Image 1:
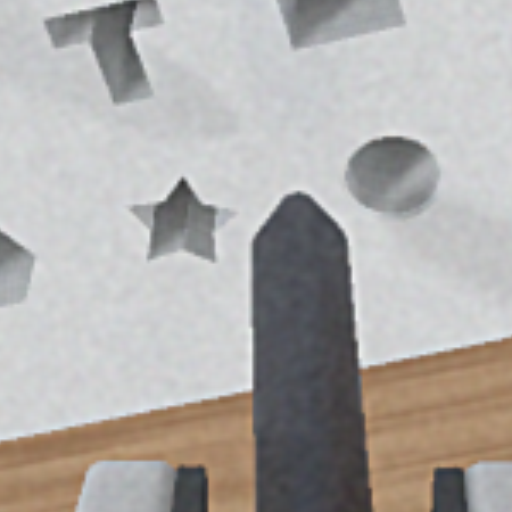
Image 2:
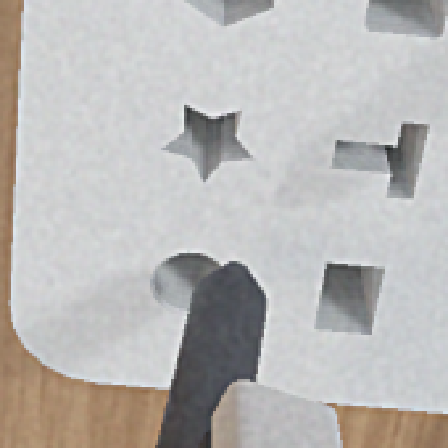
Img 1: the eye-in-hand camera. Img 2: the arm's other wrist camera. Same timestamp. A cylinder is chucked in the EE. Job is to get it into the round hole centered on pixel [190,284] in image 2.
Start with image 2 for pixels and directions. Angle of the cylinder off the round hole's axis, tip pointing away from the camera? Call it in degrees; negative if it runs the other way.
-1
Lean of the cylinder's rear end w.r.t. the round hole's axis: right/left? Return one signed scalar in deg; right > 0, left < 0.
-7
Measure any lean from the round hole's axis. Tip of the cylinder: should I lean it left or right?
Left.
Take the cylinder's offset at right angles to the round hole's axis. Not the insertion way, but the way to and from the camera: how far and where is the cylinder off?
7 mm too close to the camera
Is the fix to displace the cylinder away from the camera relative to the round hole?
Yes
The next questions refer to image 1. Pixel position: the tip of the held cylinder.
(297, 205)
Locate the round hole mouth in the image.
(392, 178)
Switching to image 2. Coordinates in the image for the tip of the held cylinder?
(235, 272)
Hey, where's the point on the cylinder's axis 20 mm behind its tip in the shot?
(209, 405)
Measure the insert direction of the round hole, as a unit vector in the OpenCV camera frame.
[-0.01, -0.43, 0.90]
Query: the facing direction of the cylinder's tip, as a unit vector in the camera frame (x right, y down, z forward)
[0.11, -0.44, 0.89]
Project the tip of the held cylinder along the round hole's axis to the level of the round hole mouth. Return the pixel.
(235, 235)
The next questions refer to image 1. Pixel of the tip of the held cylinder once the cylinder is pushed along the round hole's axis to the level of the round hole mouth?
(299, 157)
